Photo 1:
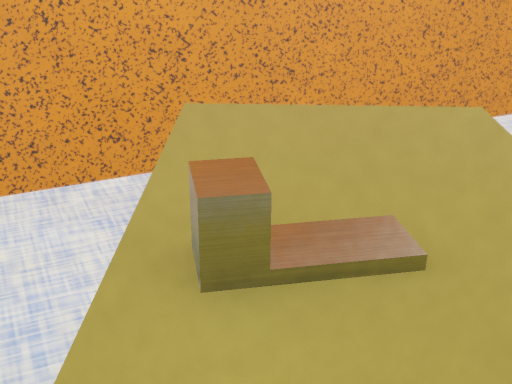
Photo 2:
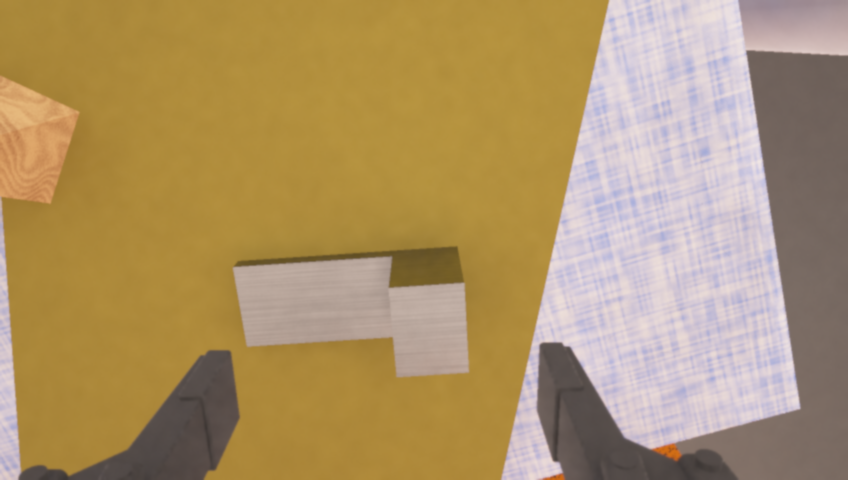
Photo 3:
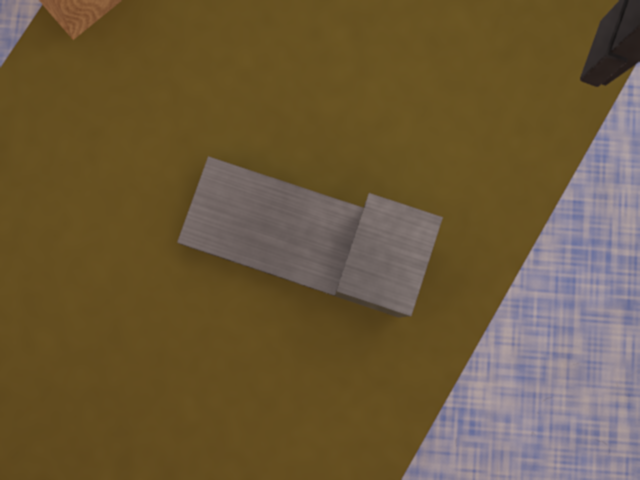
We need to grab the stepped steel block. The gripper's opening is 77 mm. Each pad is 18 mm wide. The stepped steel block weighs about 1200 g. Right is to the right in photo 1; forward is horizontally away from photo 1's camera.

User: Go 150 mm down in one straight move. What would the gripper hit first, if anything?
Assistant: Nothing
